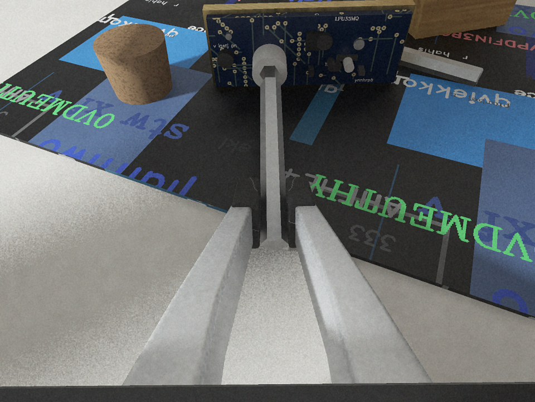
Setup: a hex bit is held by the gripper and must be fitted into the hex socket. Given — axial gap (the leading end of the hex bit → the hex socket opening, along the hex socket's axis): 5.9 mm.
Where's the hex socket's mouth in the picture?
(269, 74)
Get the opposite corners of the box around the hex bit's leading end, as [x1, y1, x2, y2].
[262, 77, 278, 90]
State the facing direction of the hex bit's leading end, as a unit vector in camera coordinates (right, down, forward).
[-0.01, -0.83, 0.56]
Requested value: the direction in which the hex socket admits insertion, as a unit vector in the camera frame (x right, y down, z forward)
[-0.01, -0.77, 0.63]
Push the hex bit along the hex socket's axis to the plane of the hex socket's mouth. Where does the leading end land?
(270, 76)
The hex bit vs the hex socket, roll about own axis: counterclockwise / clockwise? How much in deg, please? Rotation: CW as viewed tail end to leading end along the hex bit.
0°
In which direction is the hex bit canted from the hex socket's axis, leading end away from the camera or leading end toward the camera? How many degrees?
toward, 5°
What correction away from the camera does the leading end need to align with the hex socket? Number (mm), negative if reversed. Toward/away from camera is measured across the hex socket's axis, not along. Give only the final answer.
-1
